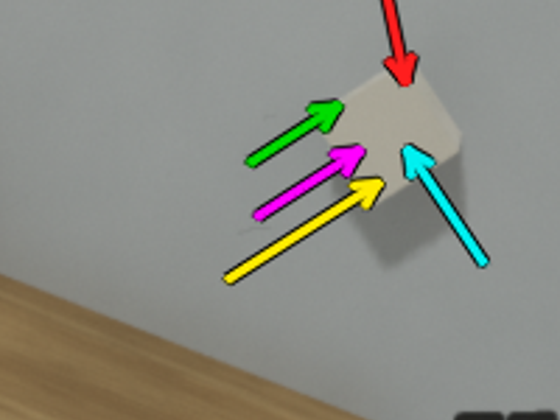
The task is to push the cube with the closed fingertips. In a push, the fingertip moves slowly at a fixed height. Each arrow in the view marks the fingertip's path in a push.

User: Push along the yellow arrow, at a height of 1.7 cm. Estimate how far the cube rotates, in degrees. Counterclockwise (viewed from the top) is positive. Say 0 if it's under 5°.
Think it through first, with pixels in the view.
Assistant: The push goes from (228, 279) to (378, 183).
In the view, it goes mostly right.
The center of mass is at (391, 128). Projected to the push's height, it's at (388, 133).
The push's line passes below the center of mass.
Pushing right, below the center of mass, turns it counterclockwise.
Answer: 39
